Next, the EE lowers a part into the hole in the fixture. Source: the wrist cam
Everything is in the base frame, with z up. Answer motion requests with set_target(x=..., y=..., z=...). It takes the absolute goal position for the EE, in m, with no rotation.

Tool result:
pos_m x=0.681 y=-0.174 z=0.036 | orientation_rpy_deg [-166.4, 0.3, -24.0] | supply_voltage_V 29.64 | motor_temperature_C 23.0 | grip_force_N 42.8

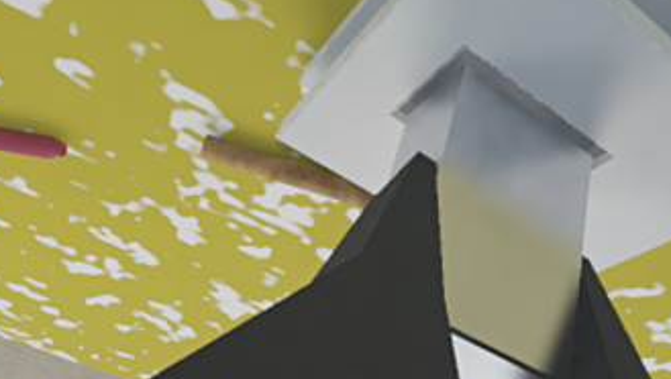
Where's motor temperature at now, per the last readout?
23.0 C

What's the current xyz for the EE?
x=0.681 y=-0.174 z=0.036

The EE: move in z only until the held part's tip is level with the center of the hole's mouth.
set_target(x=0.681, y=-0.174, z=0.036)

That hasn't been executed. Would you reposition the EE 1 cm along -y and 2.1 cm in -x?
set_target(x=0.660, y=-0.184, z=0.036)
